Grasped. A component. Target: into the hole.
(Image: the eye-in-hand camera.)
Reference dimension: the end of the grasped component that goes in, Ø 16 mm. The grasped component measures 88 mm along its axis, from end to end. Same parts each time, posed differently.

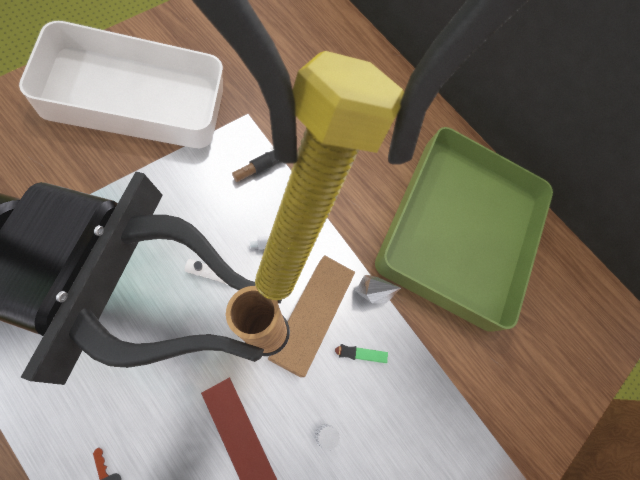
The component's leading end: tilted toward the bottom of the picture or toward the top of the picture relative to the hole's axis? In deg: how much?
20 deg down

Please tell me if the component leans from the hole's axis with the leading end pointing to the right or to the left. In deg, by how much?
17 deg left

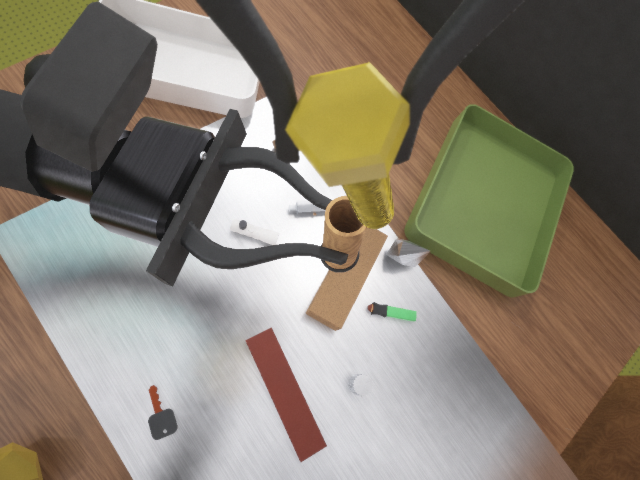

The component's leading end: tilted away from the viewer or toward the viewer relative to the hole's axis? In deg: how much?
13 deg away

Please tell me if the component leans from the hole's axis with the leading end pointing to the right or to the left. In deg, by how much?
10 deg right
